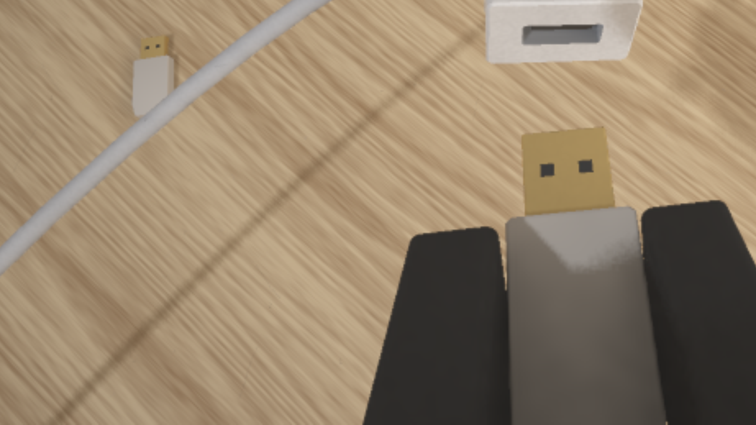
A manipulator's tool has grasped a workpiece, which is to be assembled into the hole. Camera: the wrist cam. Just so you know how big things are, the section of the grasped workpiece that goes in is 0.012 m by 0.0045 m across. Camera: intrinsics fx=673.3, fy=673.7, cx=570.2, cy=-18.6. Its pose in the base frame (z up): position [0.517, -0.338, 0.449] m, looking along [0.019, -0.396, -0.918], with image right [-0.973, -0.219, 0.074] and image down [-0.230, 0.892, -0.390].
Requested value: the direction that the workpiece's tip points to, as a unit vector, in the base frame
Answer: [0.28, -0.93, -0.25]
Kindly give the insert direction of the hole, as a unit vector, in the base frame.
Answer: [0.29, -0.91, -0.29]
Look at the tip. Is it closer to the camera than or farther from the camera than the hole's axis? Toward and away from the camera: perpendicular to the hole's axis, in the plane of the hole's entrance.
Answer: Farther
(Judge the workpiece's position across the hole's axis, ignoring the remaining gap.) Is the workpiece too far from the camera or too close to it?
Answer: Too far from the camera, by 2.3 mm.
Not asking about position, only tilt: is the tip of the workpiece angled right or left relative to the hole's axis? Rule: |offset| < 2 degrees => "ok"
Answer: ok
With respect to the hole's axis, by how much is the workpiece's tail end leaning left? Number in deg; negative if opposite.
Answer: 1
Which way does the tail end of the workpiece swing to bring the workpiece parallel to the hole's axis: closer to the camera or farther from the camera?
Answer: Closer
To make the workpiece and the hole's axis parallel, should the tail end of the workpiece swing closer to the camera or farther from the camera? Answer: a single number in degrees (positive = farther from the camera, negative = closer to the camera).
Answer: -2
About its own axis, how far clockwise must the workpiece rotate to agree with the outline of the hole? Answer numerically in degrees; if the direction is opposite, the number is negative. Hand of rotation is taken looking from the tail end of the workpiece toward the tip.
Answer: 8
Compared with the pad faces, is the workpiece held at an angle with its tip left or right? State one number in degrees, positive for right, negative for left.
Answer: 1
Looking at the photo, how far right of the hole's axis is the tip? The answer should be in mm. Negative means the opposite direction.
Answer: -1.4
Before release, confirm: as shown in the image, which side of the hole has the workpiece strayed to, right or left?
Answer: Left
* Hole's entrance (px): (562, 34)
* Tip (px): (563, 136)
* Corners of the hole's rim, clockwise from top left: (522, 25), (604, 24), (599, 43), (521, 45)
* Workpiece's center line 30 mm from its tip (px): (584, 373)
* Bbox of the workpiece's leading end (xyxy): [520, 125, 605, 146]
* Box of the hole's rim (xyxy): [521, 24, 604, 45]
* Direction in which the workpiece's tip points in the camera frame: [-0.09, -0.79, 0.60]
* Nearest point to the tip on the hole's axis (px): (572, 127)
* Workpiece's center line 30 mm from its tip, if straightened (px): (588, 371)
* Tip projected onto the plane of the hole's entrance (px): (554, 43)
